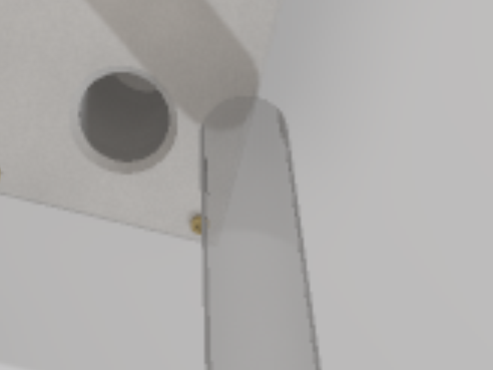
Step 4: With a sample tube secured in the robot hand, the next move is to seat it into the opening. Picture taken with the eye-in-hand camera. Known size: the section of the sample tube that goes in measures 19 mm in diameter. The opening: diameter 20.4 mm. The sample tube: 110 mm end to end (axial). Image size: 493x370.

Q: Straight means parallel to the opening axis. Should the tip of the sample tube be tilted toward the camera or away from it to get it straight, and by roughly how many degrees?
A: Away from the camera, 7°
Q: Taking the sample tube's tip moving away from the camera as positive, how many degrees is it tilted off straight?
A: -7°
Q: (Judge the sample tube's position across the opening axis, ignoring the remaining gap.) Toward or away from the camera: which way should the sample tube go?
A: Away from the camera
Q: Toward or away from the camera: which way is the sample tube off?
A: Toward the camera
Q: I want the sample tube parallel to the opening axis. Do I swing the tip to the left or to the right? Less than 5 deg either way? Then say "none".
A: Right
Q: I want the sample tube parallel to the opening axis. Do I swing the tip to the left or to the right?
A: Right
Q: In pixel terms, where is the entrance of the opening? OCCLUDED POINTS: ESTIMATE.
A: (123, 121)
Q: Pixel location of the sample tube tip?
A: (243, 134)
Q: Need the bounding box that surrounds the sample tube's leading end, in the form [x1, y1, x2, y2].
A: [203, 97, 283, 169]
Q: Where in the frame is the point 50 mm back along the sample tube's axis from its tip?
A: (255, 275)
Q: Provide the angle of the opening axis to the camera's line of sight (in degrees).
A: 22 deg
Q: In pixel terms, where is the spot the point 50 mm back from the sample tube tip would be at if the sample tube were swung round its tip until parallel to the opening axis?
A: (234, 240)
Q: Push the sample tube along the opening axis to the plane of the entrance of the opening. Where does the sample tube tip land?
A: (244, 120)
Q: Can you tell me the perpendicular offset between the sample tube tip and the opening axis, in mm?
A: 26.9 mm
